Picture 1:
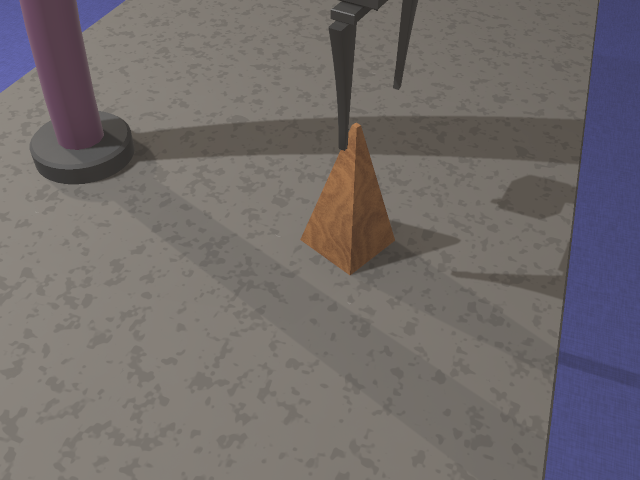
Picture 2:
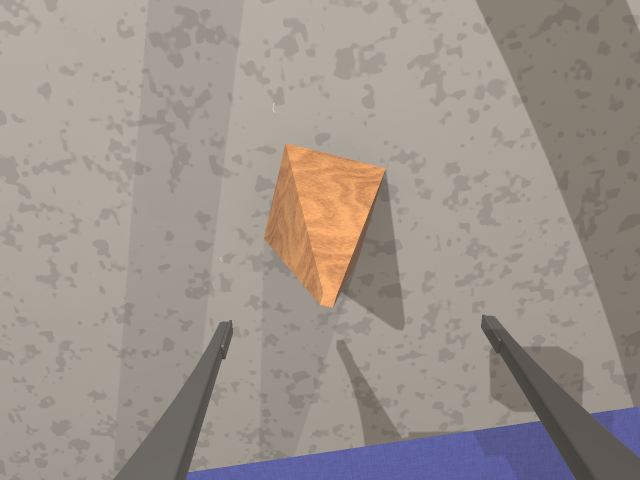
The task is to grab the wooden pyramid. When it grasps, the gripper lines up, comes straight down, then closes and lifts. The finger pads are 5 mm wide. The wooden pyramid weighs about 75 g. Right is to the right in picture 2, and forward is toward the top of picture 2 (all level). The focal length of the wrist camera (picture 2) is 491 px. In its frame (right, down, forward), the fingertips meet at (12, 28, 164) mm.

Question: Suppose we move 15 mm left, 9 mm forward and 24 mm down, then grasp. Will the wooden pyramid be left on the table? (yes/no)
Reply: no
